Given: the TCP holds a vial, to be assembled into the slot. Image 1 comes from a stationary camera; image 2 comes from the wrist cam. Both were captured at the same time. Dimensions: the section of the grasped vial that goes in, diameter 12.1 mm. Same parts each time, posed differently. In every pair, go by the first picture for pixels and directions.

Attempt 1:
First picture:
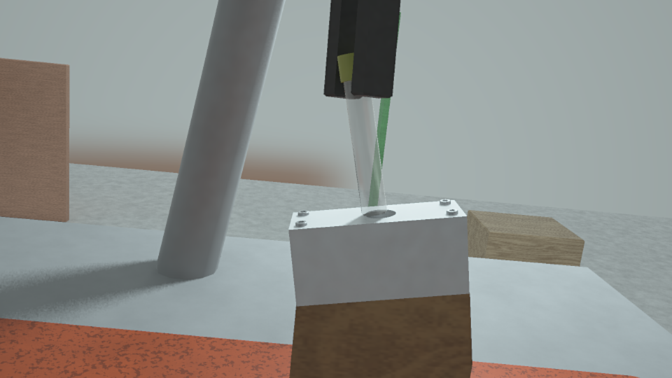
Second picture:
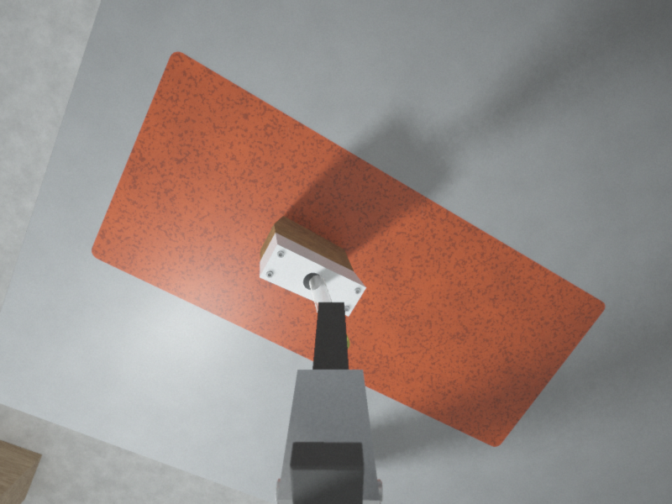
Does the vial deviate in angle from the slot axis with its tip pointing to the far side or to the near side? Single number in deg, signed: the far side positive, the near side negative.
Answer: -5.9
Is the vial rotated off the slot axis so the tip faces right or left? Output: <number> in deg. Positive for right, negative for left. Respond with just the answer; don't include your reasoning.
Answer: 3.7
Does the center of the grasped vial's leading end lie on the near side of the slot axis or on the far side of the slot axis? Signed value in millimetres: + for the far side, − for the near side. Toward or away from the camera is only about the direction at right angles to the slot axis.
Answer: -2
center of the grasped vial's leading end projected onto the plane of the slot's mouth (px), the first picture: [374, 215]
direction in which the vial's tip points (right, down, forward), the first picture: [0.14, 0.98, 0.11]

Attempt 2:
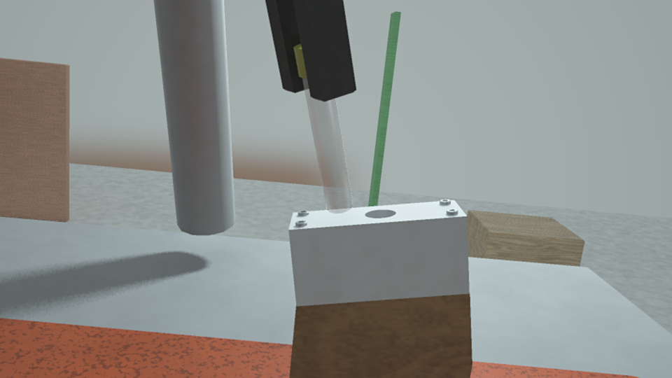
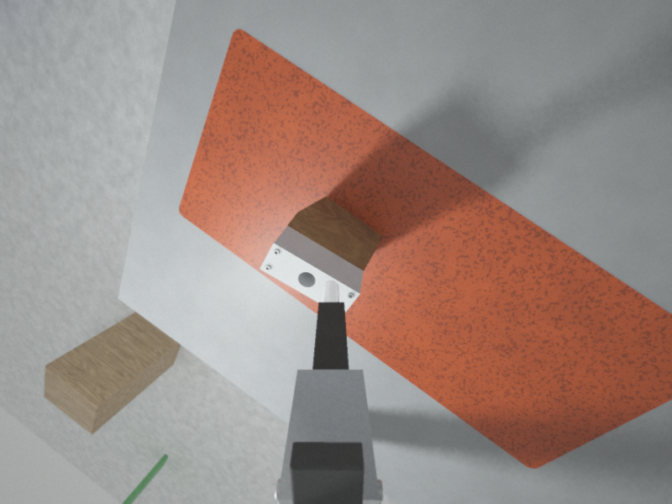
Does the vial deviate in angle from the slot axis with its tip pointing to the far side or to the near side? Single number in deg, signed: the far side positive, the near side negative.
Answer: 10.9
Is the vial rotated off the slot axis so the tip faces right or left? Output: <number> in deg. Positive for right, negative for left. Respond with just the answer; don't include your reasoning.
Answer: 4.3
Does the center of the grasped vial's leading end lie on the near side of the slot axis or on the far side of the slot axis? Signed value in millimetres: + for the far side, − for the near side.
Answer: -11
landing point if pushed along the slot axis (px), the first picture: [341, 223]
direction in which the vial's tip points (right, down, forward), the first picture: [0.16, 0.91, 0.39]

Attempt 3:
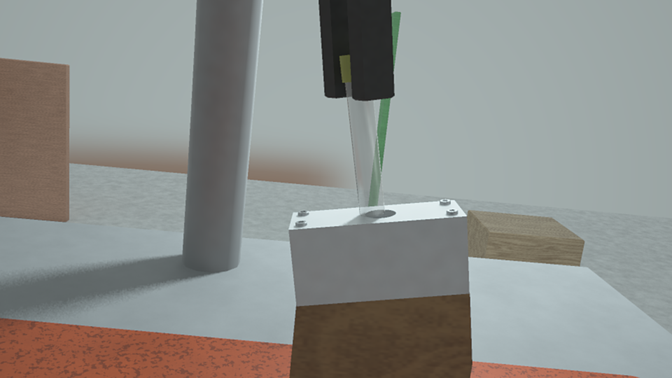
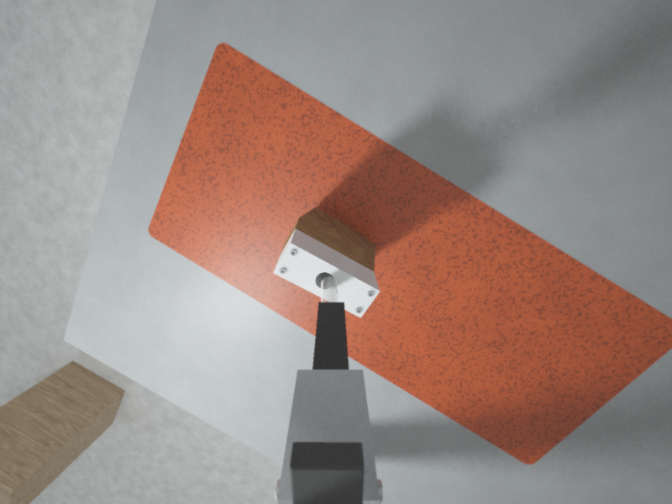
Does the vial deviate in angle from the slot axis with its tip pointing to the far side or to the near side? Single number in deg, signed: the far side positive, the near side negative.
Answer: -0.9
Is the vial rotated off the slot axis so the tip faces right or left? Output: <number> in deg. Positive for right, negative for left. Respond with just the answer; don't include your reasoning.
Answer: 1.9
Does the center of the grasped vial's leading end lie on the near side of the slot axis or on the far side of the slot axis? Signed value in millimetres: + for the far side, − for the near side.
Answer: -1
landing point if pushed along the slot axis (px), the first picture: [372, 214]
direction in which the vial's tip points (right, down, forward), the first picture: [0.11, 0.97, 0.19]

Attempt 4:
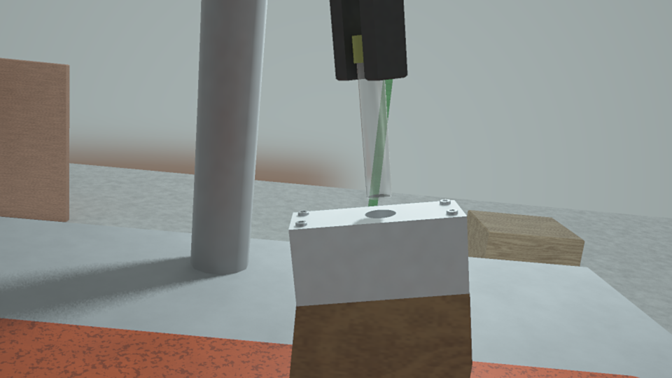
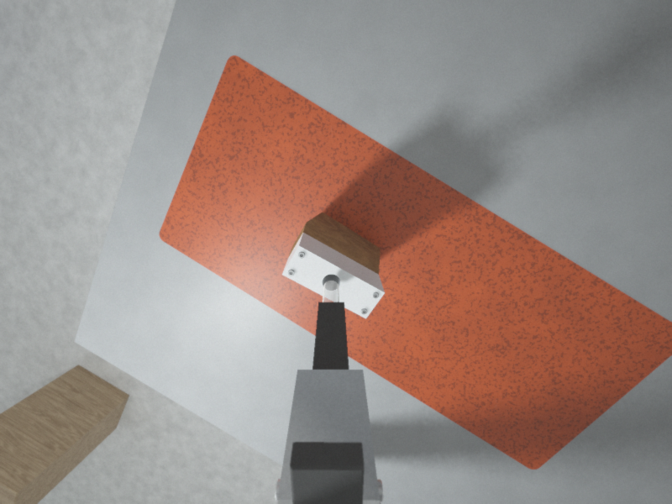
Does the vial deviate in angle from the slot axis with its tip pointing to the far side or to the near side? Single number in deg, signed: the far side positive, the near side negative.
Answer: 0.0
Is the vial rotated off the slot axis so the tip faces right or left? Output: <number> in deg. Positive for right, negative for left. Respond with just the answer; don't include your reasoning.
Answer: 0.0
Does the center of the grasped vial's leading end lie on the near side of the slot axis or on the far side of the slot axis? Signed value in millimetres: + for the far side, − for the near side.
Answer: 0
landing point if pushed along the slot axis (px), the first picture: [380, 213]
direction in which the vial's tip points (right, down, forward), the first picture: [0.08, 0.97, 0.21]
